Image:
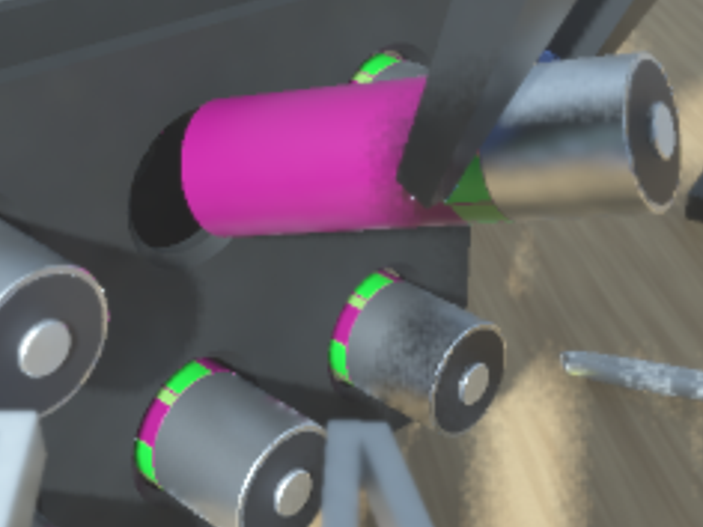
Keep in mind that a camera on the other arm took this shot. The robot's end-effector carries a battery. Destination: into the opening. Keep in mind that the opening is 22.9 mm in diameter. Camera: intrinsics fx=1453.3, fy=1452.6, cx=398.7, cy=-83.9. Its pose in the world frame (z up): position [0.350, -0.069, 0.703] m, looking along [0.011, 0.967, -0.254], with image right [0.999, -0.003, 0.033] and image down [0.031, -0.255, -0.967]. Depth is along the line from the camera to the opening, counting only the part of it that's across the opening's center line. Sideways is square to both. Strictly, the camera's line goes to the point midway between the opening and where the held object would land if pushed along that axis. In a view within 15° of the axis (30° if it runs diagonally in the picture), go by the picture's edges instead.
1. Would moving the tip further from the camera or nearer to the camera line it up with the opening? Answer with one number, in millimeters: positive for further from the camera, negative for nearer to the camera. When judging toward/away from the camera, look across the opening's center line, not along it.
3.3
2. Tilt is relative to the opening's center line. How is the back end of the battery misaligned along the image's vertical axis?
Tilted up
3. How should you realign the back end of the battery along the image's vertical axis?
Tilt it down
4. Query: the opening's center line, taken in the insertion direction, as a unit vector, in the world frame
[-0.73, 0.69, 0.00]
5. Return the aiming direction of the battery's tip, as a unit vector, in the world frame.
[-0.86, 0.43, -0.29]
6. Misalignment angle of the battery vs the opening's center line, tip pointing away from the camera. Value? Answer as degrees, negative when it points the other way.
-3
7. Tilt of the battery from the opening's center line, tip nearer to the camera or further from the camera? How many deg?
Nearer, 3°
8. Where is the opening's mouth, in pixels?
(197, 187)
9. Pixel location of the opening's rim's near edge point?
(149, 164)
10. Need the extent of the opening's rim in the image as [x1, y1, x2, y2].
[138, 117, 251, 257]
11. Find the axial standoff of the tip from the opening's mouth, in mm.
6.1 mm
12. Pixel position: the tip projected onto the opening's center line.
(222, 200)
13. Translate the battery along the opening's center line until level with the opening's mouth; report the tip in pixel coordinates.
(196, 155)
